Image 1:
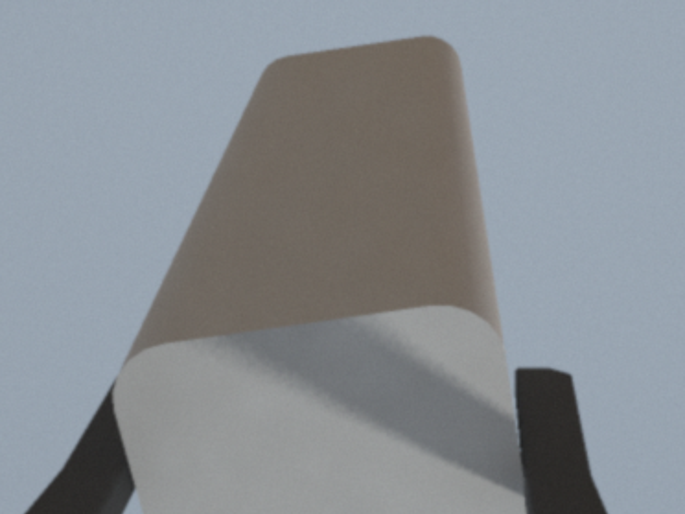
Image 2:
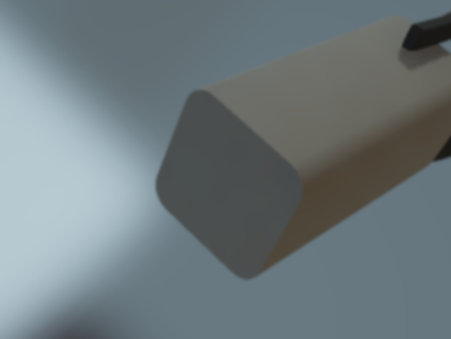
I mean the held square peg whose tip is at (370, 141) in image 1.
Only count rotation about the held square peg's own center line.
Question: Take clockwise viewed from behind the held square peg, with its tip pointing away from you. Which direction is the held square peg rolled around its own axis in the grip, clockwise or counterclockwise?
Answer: Counterclockwise
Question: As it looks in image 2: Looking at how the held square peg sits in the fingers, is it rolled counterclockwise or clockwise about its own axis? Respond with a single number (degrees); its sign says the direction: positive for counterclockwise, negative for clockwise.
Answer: -8
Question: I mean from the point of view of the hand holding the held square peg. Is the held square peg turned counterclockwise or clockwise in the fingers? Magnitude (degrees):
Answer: Counterclockwise, 8°
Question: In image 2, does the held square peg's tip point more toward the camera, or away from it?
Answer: Toward
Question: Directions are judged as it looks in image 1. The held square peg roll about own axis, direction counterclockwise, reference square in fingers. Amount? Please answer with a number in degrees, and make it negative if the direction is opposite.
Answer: 8
